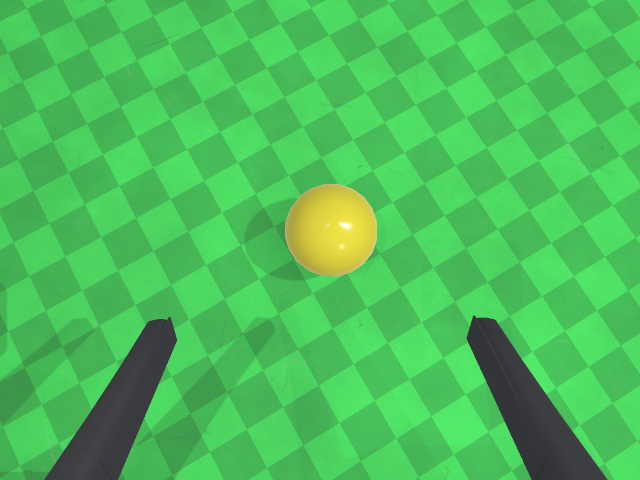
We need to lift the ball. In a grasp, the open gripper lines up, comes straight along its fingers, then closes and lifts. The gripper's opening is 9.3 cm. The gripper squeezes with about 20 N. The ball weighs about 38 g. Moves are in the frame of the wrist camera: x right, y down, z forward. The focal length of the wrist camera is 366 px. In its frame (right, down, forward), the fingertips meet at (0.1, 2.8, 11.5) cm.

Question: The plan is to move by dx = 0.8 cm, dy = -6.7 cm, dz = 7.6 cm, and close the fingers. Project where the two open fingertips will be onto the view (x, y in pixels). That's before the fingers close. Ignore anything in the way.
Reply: (247, 164) and (425, 164)

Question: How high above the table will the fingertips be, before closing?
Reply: 3.6 cm

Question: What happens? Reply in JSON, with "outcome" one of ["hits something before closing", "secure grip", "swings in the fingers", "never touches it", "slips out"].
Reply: {"outcome": "never touches it"}

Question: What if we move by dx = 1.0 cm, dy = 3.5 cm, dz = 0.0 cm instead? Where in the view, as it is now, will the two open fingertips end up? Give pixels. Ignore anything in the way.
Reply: (205, 438) and (500, 436)

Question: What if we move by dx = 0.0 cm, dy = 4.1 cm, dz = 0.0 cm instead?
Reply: (174, 458) and (469, 456)

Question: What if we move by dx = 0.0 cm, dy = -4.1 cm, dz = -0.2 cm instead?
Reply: (171, 195) and (472, 195)

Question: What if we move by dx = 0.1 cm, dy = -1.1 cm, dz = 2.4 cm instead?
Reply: (203, 284) and (447, 283)

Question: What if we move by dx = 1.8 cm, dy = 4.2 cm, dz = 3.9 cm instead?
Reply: (254, 405) and (474, 403)

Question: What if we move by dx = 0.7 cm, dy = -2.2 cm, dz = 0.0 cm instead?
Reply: (197, 259) and (492, 258)

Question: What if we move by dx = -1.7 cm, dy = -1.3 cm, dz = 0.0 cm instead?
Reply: (121, 287) and (416, 286)
